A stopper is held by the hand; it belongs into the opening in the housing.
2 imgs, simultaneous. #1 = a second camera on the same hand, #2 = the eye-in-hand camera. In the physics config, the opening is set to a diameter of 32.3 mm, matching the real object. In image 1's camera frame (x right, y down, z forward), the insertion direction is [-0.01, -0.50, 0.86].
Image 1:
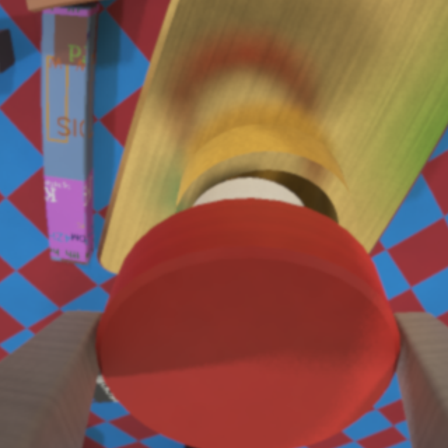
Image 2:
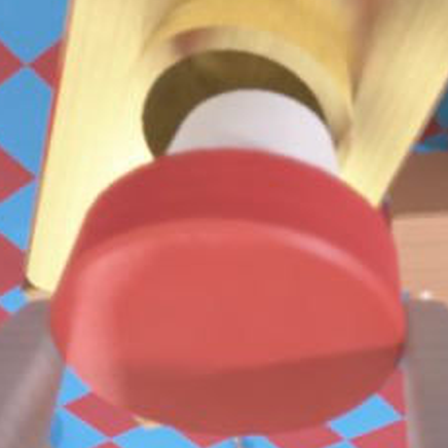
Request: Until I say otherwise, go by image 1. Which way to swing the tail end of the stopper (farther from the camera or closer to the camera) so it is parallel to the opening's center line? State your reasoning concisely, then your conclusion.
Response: Leading end at (248, 235)
30 mm back along its center line: (247, 336)
If it were straight, that would be at (251, 346)
The difference has a component of 9.7 px closer to the camera
At about 4.04 px/mm, that's 9.7 / 4.04 = 2.4 mm
Its tail end leans asin(2.4 / 30) = 5° that way, so its leading end points farther from the camera
Answer: Farther
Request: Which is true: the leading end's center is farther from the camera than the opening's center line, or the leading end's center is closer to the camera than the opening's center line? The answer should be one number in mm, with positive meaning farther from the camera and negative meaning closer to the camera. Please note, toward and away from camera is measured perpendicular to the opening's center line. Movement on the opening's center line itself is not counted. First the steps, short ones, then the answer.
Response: Image 1: leading end at (248, 235), opening at (265, 234)
Image 2: leading end at (255, 155), opening at (234, 134)
Let g be the gap along the axis, d the offset away from image 1's camera, and s the offset to the right in image 1
s ≈ -3.7 mm
In image 1 it looks -0.1 mm out along the axis: 0.6 g + 0.8 d + 0.02 s = -0.1
In image 2 it looks 2.6 mm out along the axis: 0.56 g - 0.78 d + 0.28 s = 2.6
Solving: g = 3.2 mm, d = -2.4 mm
Answer: -2.4
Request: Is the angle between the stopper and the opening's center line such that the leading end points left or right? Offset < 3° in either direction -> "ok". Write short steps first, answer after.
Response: Leading end at (248, 235)
30 mm back along its center line: (247, 336)
If it were straight, that would be at (251, 346)
The difference has a component of 3.0 px left
At about 6.31 px/mm, that's 3.0 / 6.31 = 0.5 mm
Its tail end leans asin(0.5 / 30) = 1° that way, so its leading end points right
Answer: ok
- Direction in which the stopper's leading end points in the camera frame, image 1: [0.01, -0.43, 0.90]
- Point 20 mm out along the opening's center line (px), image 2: (216, 207)
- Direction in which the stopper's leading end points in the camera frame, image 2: [0.00, -0.64, 0.77]
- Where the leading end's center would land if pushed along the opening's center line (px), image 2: (257, 144)
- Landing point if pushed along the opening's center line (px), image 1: (248, 226)
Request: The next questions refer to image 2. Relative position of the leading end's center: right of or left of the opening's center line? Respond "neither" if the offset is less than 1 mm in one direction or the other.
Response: Right
